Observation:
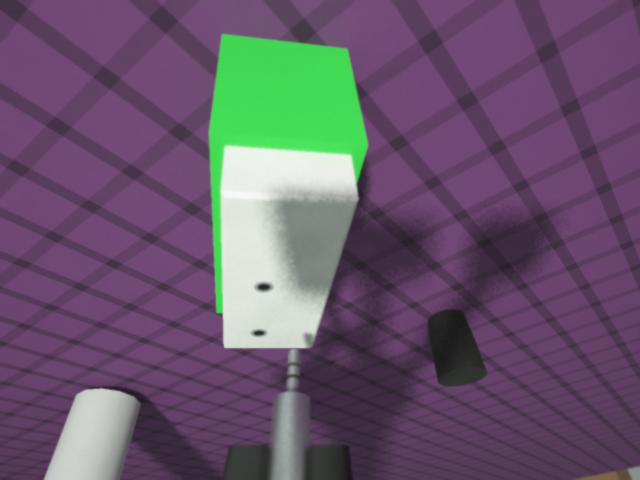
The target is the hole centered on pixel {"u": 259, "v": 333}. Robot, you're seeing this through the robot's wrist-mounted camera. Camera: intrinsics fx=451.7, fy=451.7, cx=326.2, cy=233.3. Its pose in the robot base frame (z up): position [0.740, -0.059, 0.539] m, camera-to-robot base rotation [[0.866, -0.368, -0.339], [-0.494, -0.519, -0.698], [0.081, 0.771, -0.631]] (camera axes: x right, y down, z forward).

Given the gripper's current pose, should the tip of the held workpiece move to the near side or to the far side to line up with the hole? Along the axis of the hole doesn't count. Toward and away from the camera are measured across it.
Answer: Far side
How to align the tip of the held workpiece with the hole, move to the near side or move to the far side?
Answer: Far side
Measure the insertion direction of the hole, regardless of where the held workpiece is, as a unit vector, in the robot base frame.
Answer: [0.00, 0.00, -1.00]
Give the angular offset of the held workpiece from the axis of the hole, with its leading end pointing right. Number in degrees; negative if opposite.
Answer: 5
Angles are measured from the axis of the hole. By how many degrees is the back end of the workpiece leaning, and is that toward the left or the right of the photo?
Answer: 5°, toward the left.
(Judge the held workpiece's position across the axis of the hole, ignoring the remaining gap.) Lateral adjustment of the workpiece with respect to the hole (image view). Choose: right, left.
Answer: Left
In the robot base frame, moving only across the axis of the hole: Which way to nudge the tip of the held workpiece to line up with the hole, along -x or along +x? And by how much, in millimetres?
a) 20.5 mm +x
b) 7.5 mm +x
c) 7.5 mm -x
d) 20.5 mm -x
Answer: d
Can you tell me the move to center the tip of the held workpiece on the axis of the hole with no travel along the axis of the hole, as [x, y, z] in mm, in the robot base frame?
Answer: [-20.5, -10.5, 0.0]
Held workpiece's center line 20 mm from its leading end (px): (290, 422)
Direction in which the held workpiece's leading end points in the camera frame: [0.00, -0.74, 0.68]
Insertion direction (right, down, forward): [-0.08, -0.77, 0.63]
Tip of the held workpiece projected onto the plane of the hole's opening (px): (292, 301)
